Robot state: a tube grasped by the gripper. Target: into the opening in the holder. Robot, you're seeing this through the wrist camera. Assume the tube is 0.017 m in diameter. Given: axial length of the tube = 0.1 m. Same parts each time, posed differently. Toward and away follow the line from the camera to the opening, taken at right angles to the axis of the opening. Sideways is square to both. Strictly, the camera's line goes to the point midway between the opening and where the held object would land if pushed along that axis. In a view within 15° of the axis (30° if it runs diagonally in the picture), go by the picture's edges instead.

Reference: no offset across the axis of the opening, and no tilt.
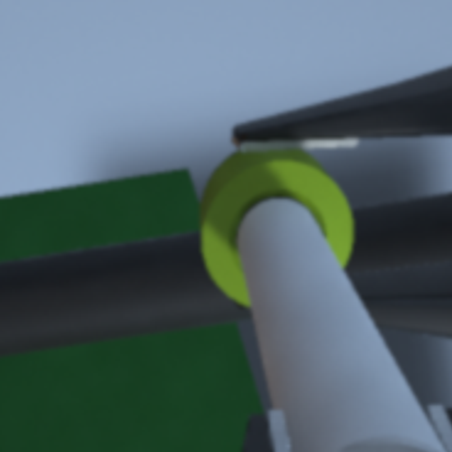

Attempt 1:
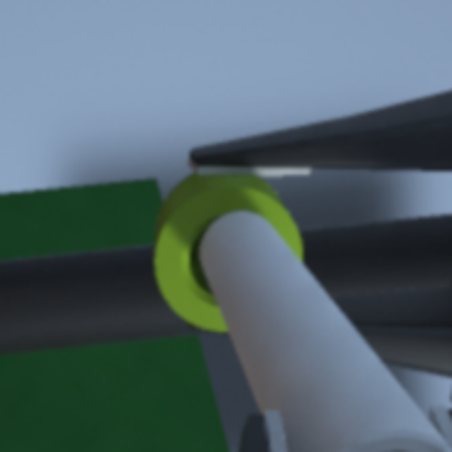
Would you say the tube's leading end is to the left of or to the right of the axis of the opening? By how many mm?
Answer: right, 2.8 mm

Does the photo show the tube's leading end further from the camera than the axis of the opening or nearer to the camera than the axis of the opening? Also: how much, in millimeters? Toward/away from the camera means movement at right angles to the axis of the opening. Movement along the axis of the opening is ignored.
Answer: nearer, 1.9 mm

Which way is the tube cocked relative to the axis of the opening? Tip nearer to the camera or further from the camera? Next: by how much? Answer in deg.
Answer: 0 degrees

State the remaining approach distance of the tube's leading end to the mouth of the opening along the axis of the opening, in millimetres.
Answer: 1.3 mm

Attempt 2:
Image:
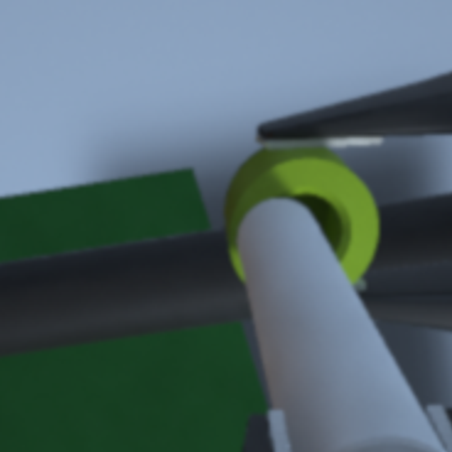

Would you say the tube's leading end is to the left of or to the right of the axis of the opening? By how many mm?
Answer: left, 5.2 mm

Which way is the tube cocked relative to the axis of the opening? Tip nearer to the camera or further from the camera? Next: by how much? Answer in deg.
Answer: 0 degrees

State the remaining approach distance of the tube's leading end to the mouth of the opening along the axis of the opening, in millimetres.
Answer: 2.2 mm

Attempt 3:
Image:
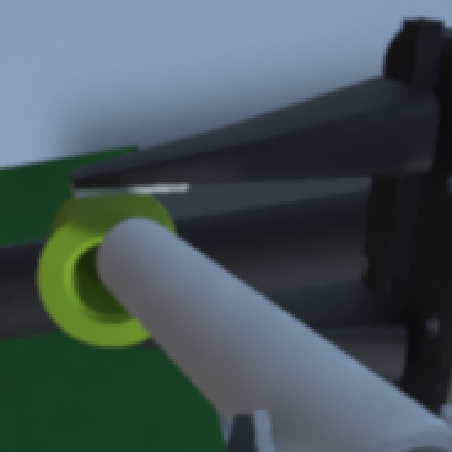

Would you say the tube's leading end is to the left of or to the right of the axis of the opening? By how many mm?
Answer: right, 5.4 mm

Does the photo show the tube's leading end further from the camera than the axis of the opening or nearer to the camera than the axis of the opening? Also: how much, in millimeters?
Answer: nearer, 8.9 mm

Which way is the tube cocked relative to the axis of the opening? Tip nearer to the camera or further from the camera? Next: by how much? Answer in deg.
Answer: further, 6 degrees

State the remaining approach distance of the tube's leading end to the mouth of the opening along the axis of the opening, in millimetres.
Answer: 9.3 mm

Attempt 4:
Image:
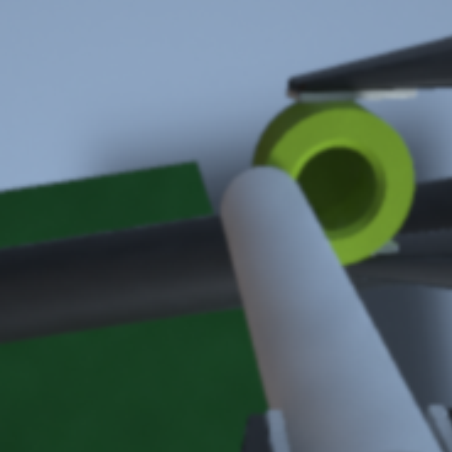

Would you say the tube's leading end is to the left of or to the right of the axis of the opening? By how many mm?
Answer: left, 14.7 mm

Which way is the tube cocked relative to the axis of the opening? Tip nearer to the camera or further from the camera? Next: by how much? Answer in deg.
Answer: nearer, 5 degrees

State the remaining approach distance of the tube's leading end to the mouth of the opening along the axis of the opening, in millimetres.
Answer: 2.2 mm

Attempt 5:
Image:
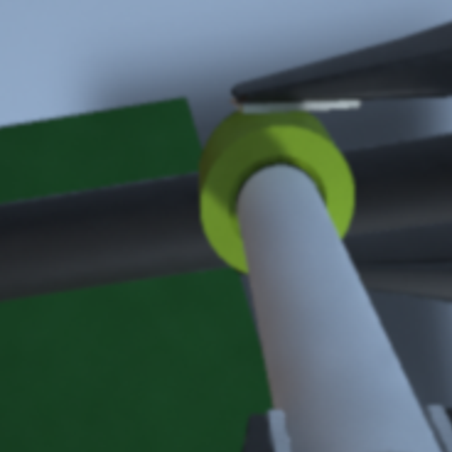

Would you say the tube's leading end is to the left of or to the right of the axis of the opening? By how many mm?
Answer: 0.0 mm

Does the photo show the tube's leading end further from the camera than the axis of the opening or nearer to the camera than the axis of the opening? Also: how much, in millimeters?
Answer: nearer, 0.1 mm

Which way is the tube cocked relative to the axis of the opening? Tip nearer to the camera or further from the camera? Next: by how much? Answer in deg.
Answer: 0 degrees

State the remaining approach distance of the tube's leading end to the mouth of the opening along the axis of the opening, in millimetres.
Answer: 1.5 mm
